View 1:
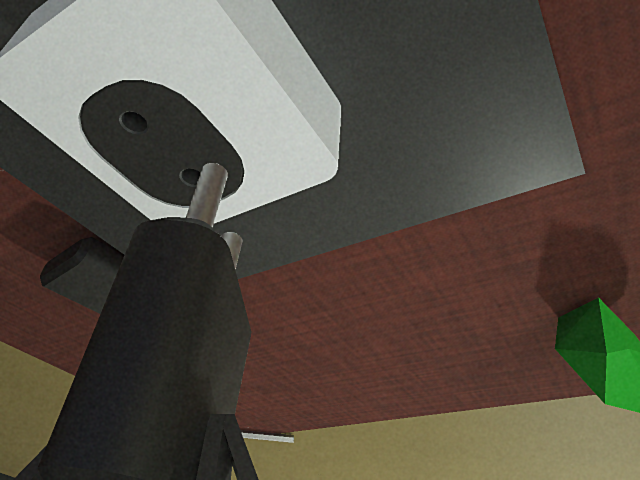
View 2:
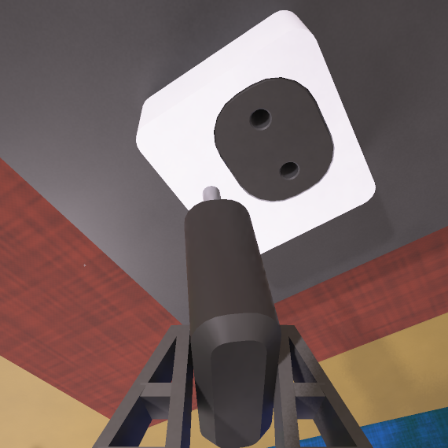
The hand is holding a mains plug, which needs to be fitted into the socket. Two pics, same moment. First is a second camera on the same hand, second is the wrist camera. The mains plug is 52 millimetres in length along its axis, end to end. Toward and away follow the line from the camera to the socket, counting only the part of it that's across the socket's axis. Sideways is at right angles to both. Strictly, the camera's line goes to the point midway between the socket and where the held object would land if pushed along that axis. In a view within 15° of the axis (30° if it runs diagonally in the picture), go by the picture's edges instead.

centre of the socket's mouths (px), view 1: (164, 152)
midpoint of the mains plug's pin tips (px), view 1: (224, 206)
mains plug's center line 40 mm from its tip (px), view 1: (161, 426)
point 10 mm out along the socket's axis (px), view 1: (153, 183)
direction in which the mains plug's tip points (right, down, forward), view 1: [0.11, -0.80, 0.59]
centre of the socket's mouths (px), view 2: (275, 146)
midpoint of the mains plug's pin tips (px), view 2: (212, 224)
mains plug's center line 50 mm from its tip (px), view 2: (236, 390)
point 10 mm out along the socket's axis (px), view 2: (281, 162)
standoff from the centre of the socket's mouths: 24.1 mm
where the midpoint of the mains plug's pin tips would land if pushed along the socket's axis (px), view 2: (209, 177)
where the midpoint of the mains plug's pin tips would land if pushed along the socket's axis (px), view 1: (244, 122)

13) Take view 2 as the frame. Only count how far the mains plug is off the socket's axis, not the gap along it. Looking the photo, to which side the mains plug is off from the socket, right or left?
Left

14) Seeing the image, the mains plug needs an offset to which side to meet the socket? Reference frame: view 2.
The right

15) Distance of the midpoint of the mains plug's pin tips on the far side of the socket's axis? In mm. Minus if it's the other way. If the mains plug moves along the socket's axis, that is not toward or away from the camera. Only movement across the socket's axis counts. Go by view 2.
5.5

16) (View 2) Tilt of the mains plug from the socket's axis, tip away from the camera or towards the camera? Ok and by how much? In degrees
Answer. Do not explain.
away, 1 deg

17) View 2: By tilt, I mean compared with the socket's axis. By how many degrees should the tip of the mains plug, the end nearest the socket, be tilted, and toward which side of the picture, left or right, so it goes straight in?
3° to the right

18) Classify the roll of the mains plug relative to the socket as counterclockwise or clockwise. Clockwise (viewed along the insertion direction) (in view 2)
clockwise
